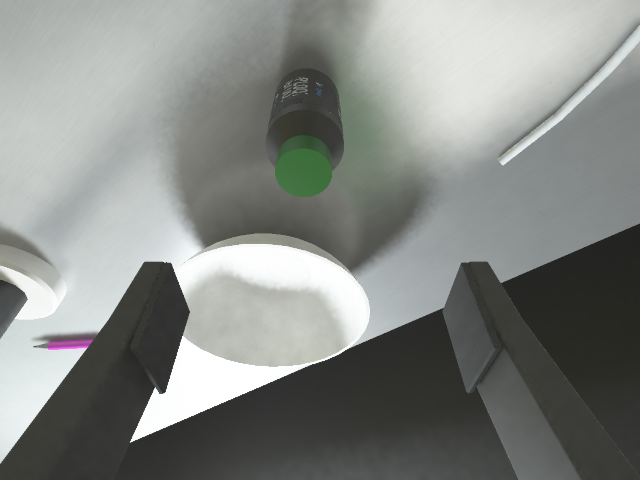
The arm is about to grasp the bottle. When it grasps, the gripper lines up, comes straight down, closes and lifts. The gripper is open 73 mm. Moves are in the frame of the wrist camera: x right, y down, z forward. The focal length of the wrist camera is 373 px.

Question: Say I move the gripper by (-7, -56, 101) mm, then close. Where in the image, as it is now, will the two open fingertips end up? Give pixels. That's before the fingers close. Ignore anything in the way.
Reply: (238, 160) and (372, 161)

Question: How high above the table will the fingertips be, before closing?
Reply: 64 mm

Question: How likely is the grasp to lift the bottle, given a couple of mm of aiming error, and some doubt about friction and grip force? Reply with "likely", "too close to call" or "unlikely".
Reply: likely
